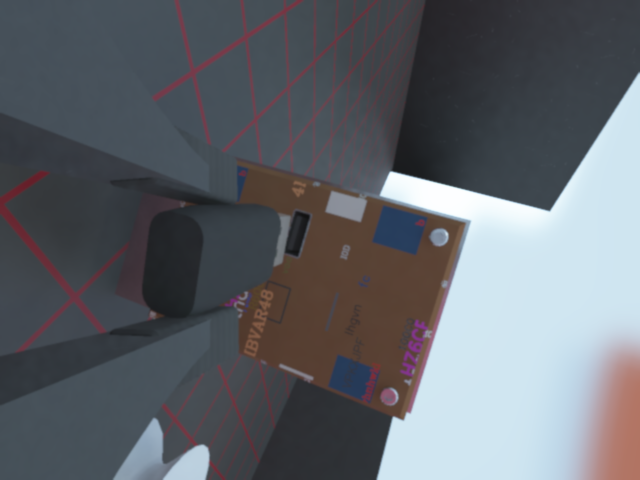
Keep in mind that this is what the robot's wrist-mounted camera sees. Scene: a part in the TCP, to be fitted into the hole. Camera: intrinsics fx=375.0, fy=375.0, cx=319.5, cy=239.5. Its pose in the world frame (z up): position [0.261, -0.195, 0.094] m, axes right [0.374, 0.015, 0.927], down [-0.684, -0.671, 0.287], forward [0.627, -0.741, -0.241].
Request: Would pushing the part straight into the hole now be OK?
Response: Not yet. Tilt the part's back end 8° toward the top of the picture, pivoting on its tip. Twist it 3° clockwise, as seen from its back end. Move the part 1.7 mm toward the top of the picture and 0.7 mm nearer to the camera. Then guide it straight in.
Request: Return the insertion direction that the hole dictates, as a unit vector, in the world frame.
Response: [0.67, -0.74, 0.00]
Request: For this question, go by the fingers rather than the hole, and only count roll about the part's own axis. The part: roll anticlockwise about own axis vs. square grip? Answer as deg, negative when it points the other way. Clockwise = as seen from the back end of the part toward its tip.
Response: -15
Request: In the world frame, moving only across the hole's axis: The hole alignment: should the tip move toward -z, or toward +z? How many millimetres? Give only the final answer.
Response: +z, 0.4 mm
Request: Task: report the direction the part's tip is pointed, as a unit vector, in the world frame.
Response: [0.78, -0.63, 0.00]
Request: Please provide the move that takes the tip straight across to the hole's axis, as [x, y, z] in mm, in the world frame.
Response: [1.3, 1.2, 0.4]
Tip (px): [278, 237]
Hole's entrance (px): [296, 233]
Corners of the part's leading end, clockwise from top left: [274, 211], [291, 215], [282, 263], [265, 259]
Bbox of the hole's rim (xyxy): [282, 210, 311, 257]
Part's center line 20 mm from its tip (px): [238, 248]
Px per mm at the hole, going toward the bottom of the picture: 3.6
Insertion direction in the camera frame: [0.24, 0.03, 0.97]
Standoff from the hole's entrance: 12.1 mm
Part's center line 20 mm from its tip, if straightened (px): [242, 233]
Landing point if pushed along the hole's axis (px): [293, 239]
